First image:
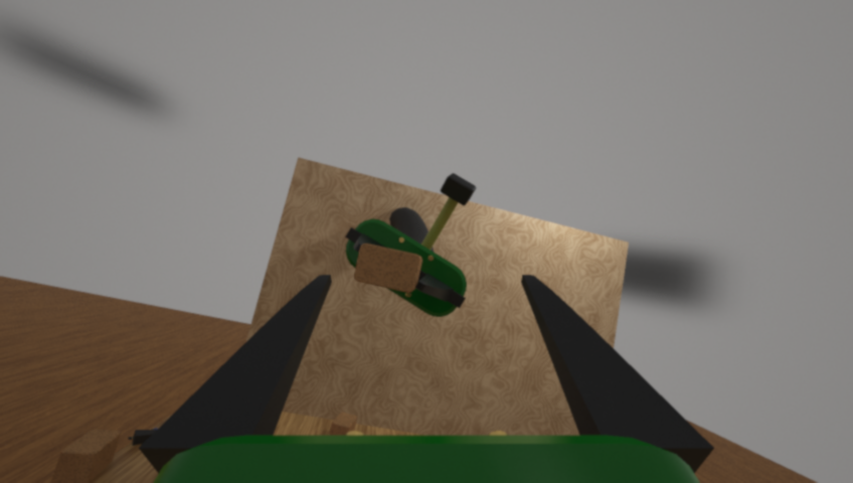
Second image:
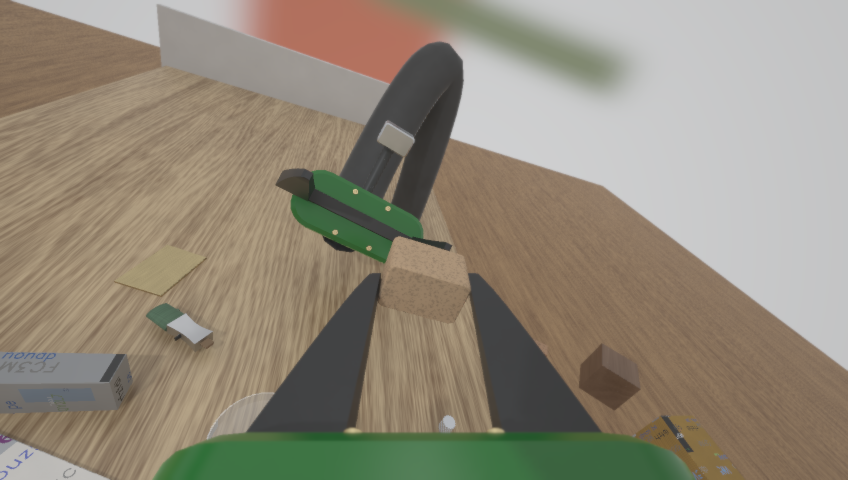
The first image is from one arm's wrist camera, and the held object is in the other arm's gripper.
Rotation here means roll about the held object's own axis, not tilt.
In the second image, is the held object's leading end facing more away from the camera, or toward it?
Away
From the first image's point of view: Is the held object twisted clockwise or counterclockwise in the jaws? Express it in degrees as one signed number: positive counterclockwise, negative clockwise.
19
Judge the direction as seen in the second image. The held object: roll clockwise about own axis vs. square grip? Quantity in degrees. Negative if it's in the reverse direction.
19
